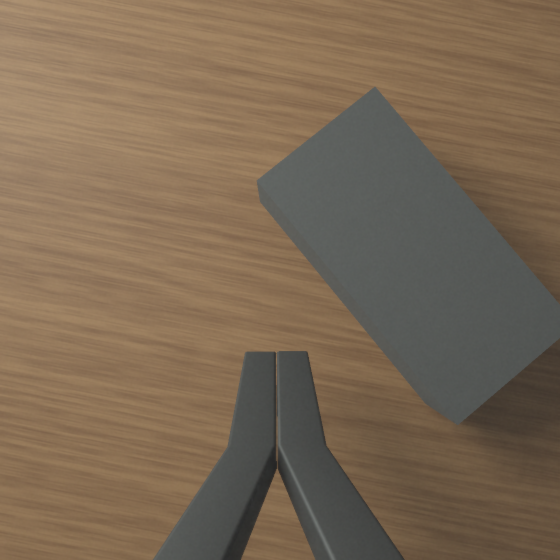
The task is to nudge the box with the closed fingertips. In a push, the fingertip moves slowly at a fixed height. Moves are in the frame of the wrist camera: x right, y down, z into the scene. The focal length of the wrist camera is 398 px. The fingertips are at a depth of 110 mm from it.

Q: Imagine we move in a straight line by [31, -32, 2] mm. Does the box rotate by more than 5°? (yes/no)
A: yes
